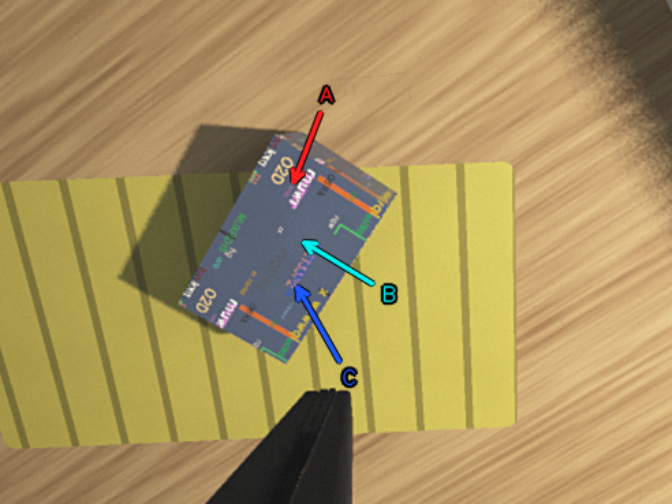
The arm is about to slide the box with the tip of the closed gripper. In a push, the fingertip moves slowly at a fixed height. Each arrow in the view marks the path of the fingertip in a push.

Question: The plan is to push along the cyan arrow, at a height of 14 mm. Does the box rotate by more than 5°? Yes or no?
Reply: No
